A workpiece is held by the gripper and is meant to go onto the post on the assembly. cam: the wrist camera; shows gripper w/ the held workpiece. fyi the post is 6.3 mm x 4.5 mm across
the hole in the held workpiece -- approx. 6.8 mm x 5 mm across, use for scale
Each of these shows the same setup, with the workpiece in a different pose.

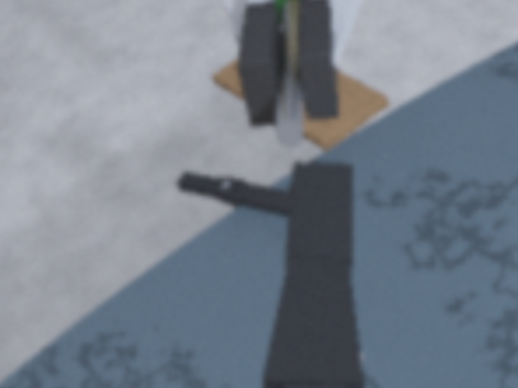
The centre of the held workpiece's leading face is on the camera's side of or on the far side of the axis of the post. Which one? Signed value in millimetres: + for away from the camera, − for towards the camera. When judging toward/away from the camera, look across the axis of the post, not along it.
-1.7

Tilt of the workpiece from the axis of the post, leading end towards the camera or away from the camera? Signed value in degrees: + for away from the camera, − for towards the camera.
+1

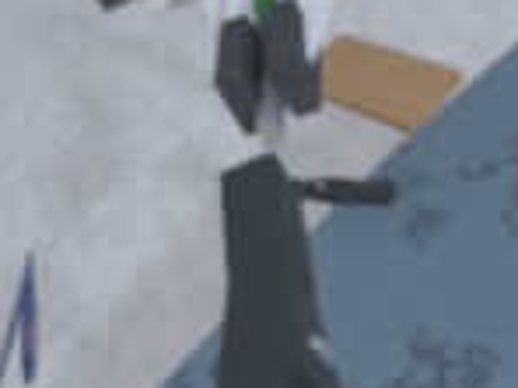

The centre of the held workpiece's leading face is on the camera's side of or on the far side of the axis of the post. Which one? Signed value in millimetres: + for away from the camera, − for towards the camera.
-8.2

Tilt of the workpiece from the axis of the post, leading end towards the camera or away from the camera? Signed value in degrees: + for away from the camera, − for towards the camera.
0

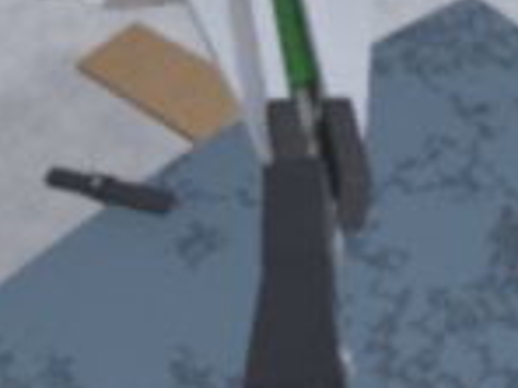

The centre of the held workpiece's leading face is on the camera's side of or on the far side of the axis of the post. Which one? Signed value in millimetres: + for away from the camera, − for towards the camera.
-21.5

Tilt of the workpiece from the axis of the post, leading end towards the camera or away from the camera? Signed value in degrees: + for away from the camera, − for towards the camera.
+5

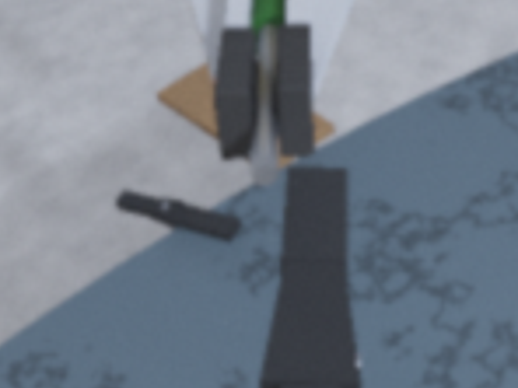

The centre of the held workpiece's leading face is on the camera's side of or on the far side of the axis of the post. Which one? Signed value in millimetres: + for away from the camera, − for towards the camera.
-0.5

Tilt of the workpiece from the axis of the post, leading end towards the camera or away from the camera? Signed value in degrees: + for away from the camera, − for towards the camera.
0

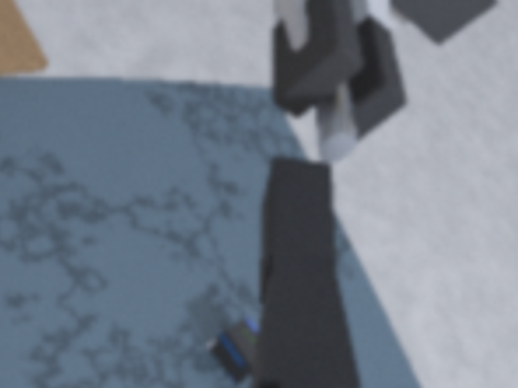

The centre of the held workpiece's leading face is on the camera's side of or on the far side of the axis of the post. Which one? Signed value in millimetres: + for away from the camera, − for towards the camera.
+6.3

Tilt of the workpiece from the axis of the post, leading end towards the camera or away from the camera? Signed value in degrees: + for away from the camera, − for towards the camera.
0

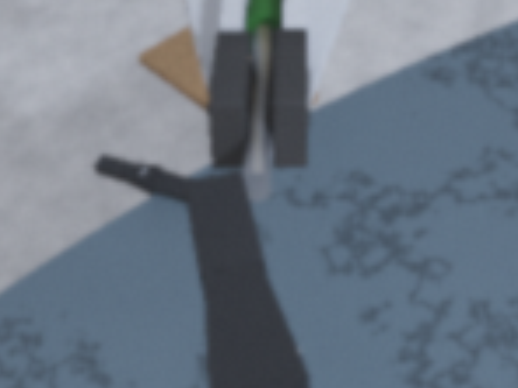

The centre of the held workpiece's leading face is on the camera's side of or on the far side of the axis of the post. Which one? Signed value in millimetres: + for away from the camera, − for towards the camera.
-0.3

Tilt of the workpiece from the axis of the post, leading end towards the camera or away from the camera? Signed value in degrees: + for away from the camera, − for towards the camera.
+5

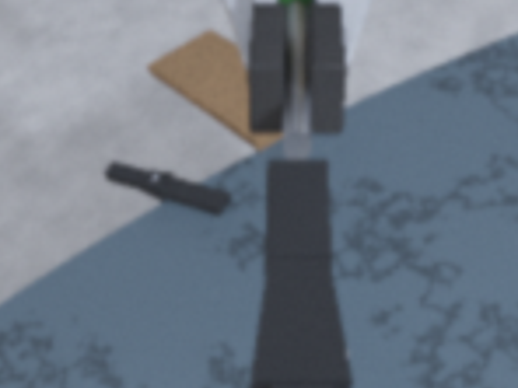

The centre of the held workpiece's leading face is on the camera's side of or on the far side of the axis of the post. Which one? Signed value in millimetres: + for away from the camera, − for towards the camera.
0.0

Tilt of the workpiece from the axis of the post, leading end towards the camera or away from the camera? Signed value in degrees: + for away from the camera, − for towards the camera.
0

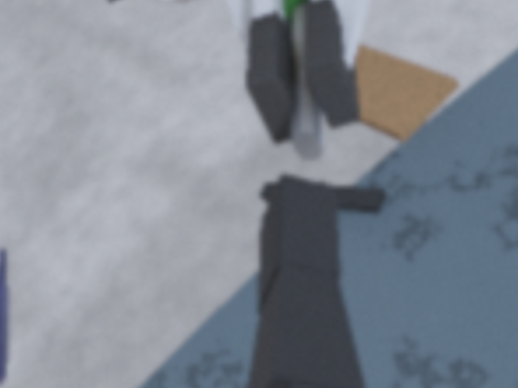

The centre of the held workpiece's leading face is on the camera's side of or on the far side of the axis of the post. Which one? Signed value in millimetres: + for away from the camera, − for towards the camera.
+2.9

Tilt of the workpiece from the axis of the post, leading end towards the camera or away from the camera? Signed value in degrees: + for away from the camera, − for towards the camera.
+4
